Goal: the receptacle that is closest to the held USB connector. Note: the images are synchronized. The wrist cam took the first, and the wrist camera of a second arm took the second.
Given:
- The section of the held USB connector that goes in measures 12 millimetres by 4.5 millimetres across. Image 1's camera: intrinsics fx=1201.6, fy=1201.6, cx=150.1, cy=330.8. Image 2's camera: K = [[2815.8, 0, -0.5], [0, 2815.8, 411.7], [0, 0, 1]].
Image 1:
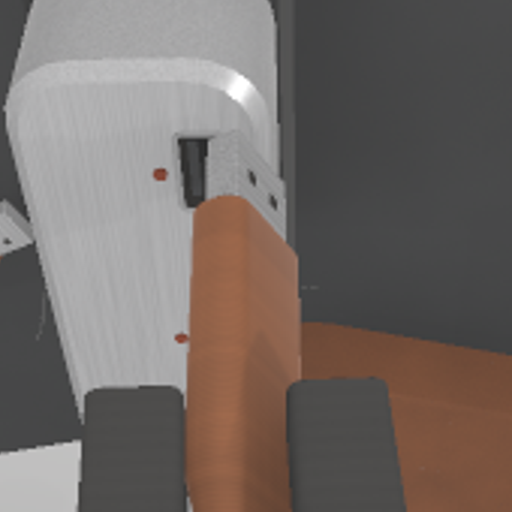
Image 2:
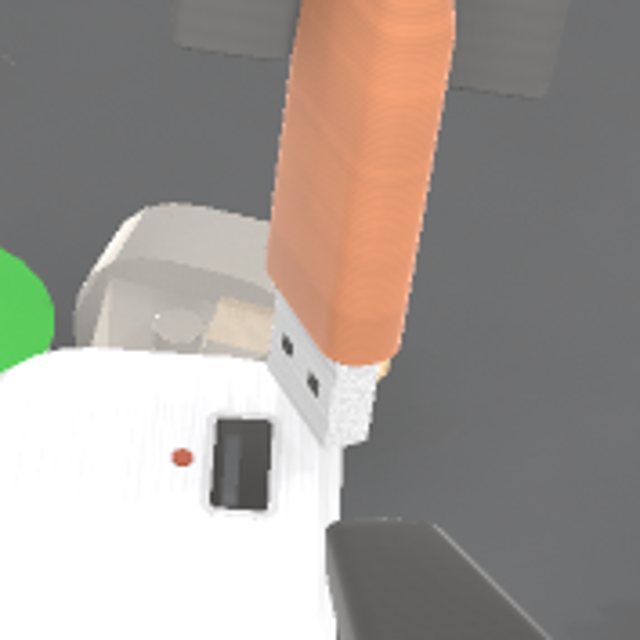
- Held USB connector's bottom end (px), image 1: (247, 162)
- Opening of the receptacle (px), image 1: (201, 173)
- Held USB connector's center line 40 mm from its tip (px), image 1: (245, 438)
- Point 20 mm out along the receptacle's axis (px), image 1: (189, 287)
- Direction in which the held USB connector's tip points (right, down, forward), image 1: [0.05, -0.82, 0.57]
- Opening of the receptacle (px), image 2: (241, 463)
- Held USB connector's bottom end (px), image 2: (315, 404)
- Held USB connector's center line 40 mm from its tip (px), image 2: (369, 52)
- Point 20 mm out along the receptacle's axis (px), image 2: (254, 289)
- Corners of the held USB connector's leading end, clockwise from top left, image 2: (265, 367), (308, 356), (367, 441), (323, 454)
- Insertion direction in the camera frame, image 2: [0.00, 0.76, 0.64]
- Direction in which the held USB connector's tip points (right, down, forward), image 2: [-0.03, 0.72, 0.70]
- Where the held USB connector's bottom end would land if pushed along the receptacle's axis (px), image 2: (313, 432)
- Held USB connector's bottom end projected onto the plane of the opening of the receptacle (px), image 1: (248, 143)
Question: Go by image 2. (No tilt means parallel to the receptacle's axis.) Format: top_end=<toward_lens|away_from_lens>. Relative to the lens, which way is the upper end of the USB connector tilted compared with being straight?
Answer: top_end=toward_lens
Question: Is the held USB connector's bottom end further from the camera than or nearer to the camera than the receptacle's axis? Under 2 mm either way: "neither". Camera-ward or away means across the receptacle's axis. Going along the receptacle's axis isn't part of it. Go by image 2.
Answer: Further
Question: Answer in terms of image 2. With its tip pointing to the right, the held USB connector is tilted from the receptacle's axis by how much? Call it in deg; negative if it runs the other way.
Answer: -2
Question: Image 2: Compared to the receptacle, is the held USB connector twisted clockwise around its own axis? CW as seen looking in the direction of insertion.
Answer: No
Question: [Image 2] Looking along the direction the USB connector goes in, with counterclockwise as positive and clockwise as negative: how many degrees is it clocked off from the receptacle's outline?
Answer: 28°
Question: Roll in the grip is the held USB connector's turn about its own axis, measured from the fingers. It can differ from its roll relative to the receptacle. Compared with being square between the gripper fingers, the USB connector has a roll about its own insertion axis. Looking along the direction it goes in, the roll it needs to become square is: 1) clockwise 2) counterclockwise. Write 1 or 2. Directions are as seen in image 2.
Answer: 1
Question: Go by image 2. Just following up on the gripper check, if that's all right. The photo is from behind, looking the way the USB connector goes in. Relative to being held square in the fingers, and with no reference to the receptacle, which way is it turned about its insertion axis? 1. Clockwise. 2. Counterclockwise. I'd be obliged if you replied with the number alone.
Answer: 2
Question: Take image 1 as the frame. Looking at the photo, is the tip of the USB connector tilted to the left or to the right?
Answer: To the left.
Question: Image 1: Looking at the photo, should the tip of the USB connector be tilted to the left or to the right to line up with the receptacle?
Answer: To the right.
